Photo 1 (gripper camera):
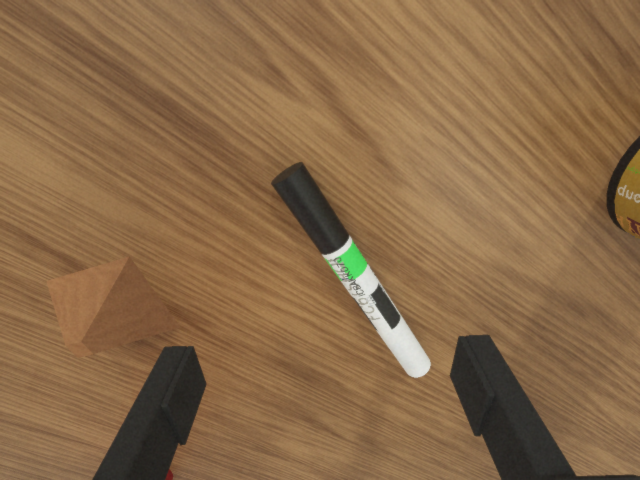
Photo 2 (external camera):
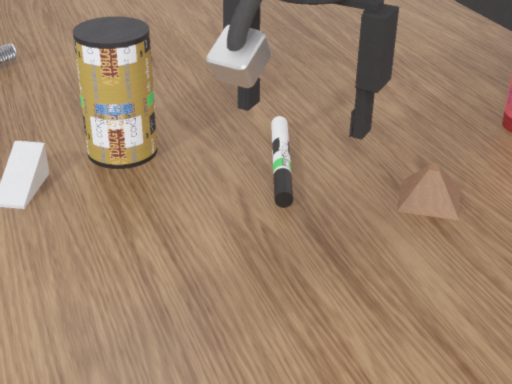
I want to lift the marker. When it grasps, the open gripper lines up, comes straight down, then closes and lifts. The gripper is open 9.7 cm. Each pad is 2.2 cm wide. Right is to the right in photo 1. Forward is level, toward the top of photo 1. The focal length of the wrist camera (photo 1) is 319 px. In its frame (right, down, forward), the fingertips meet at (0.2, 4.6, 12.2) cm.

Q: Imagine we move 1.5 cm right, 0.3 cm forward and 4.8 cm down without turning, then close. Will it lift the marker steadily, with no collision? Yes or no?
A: Yes

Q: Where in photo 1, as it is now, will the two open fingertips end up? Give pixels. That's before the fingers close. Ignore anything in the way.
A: (260, 282) and (450, 274)

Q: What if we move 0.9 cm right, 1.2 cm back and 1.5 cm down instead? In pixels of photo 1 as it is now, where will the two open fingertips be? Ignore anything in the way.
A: (236, 355) and (456, 347)

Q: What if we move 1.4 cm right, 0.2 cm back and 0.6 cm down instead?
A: (240, 356) and (480, 347)

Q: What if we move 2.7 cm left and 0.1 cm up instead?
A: (129, 368) and (383, 359)

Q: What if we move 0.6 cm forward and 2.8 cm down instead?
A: (218, 304) and (433, 296)

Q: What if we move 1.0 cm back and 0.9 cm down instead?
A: (212, 363) and (440, 355)
